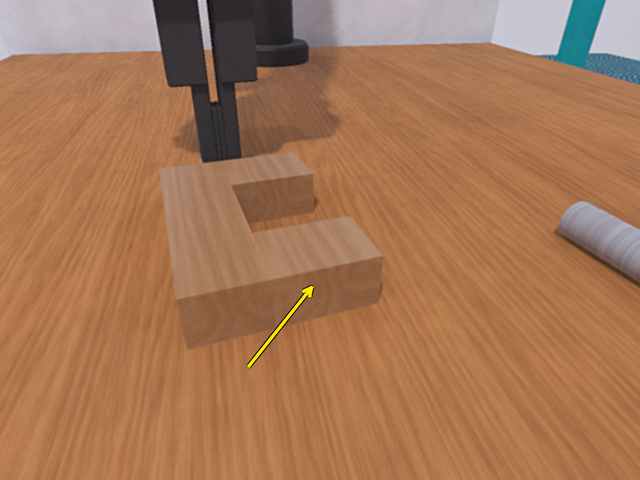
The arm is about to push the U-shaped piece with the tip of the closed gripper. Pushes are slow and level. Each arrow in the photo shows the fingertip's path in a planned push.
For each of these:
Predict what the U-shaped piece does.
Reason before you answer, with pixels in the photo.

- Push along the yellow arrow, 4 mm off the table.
Center of mass: (243, 228)
Path: (248, 366) to (311, 287)
Looking along the push, its line passes 38 mm right of the center of mass.
Pushing on the right turns it counterclockwise.
Answer: It slides, and turns counterclockwise by about 15° (seen from above).
